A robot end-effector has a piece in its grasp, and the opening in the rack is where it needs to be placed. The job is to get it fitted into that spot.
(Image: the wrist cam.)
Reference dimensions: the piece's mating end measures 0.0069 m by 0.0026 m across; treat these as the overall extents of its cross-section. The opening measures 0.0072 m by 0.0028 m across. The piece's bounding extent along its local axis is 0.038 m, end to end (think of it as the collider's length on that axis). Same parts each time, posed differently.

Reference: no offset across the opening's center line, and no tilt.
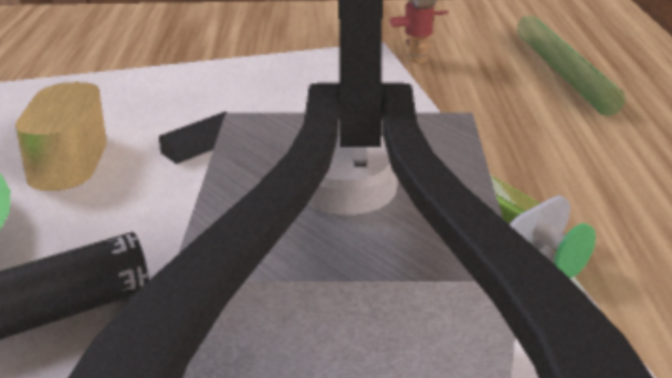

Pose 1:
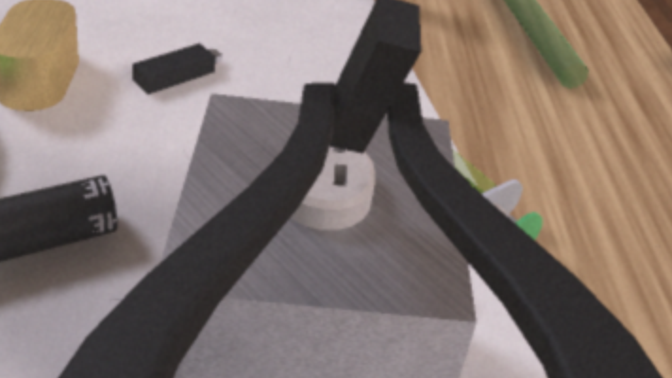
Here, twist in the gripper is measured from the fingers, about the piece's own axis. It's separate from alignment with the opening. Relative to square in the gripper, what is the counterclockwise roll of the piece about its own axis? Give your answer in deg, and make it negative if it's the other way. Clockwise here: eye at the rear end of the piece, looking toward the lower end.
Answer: -1

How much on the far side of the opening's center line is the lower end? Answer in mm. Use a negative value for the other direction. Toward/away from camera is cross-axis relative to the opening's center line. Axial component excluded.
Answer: 1.1

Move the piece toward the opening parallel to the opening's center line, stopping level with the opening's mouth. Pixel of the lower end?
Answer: [332, 170]

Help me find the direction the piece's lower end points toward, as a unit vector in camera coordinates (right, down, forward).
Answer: [-0.32, 0.65, 0.69]

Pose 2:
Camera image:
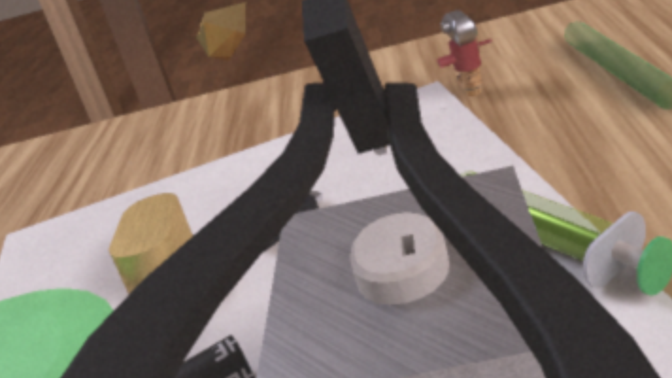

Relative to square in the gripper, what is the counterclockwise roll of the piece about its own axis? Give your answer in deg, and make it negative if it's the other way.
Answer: 5

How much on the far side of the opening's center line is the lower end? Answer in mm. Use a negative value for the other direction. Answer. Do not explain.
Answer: 4.3

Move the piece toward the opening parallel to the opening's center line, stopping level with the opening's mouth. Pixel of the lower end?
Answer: [406, 233]

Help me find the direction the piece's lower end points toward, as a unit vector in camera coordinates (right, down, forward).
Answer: [0.30, 0.70, 0.65]

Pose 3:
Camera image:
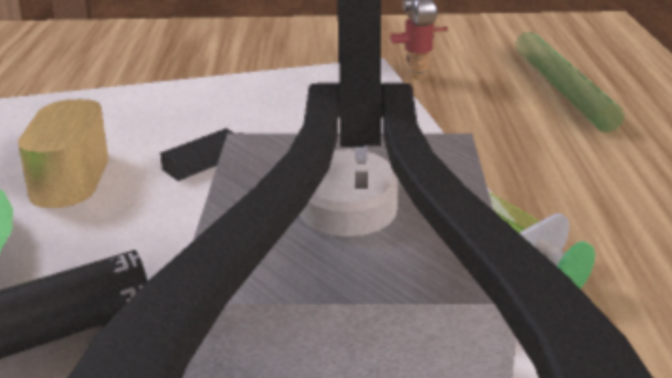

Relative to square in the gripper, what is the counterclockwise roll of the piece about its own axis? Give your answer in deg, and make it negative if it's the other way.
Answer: 0

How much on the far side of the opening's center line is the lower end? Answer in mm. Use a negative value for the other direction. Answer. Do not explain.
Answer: 0.0

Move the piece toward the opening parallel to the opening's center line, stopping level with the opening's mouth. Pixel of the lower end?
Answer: [361, 180]

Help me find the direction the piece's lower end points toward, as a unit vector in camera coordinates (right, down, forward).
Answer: [0.01, 0.92, 0.39]

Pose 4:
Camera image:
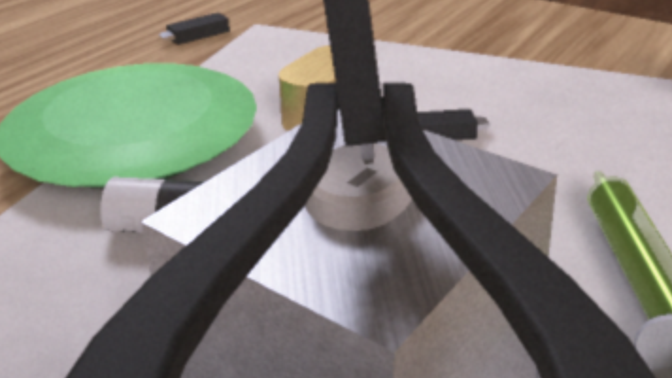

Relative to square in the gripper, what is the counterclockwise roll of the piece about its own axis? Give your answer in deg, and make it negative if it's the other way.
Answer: 0

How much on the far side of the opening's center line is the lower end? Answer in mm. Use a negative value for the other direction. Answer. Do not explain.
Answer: 1.5

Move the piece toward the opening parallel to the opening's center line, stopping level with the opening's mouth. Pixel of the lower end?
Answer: [369, 173]

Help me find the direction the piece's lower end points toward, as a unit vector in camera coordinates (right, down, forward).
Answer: [0.13, 0.94, 0.32]

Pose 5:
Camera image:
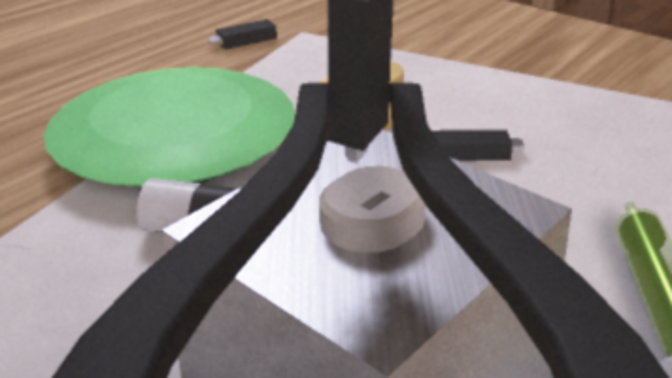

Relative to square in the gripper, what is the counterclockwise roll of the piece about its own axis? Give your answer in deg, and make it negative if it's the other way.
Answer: -25

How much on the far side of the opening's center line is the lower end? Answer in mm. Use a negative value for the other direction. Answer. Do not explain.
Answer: 1.7

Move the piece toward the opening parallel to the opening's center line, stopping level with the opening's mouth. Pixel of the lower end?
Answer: [357, 195]

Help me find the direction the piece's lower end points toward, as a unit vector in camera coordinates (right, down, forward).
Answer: [-0.02, 0.89, 0.45]

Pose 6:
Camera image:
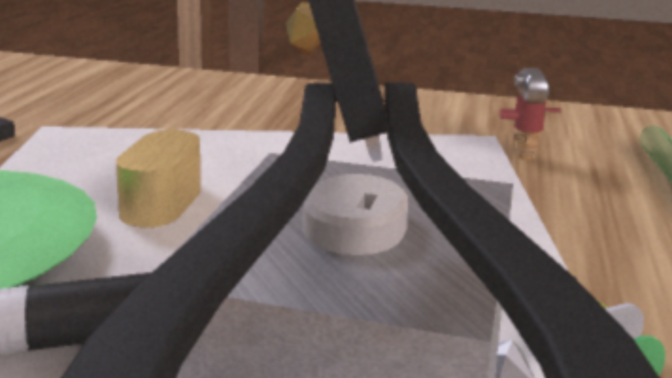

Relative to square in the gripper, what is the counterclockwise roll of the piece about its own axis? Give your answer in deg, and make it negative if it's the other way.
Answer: -1

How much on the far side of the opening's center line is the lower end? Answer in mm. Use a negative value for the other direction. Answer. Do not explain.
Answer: 0.9

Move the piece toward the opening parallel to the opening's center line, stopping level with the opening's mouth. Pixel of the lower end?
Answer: [375, 199]

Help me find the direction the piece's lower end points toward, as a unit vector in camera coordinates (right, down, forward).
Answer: [0.27, 0.95, 0.16]

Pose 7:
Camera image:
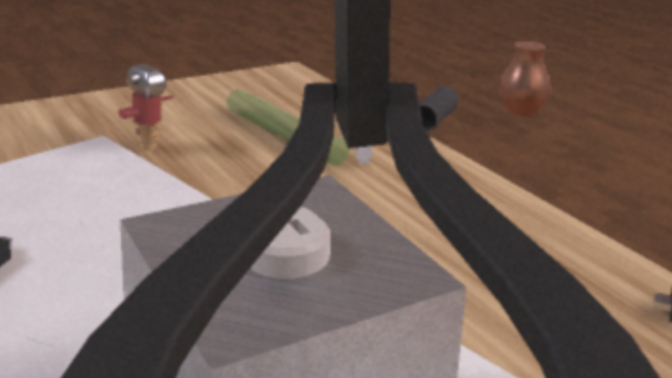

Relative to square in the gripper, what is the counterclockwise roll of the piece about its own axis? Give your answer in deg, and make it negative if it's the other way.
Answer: 13

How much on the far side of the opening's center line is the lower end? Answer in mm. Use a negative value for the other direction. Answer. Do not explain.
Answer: -19.6

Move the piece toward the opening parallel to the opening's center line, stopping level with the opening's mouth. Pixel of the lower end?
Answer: [355, 273]

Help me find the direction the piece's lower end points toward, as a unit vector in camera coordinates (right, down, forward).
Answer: [0.00, 0.92, 0.40]
